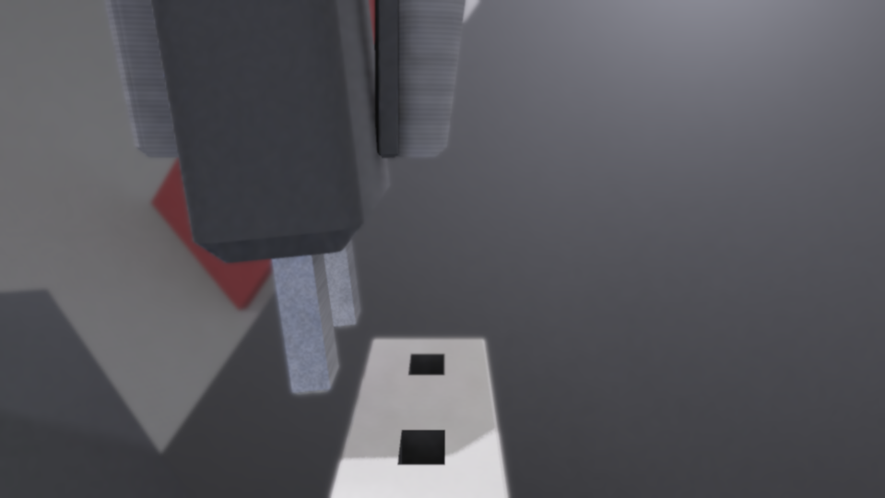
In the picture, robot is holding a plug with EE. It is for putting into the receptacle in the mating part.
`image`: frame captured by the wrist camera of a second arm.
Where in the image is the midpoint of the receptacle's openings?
(425, 400)

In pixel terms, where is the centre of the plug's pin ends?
(332, 348)

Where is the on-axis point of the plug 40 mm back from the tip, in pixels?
(285, 12)

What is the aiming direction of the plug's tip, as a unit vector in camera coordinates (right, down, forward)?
[0.10, 0.98, 0.19]

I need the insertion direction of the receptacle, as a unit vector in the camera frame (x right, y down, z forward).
[0.00, 0.97, 0.25]

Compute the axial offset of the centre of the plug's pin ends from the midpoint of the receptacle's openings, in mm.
7 mm

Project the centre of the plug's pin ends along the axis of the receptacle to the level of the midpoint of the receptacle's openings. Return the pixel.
(335, 400)

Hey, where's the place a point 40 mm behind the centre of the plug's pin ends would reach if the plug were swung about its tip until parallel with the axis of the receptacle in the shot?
(317, 8)

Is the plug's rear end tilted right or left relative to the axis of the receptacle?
left

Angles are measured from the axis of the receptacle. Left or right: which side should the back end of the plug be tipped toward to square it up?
Right

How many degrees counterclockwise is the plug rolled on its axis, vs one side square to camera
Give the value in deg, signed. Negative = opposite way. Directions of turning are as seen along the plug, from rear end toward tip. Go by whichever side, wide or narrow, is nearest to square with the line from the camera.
-11.3

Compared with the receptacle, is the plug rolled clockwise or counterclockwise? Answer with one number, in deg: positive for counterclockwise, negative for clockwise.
+0.7

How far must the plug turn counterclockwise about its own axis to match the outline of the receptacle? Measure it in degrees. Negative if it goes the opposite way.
-0.7

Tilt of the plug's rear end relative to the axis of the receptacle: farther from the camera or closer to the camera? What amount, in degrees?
farther, 3.9°

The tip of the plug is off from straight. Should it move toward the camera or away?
away

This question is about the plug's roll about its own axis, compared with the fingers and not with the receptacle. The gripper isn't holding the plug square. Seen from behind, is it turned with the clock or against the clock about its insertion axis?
It's turned with the clock.

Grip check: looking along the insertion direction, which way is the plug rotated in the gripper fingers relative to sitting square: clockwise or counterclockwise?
Clockwise
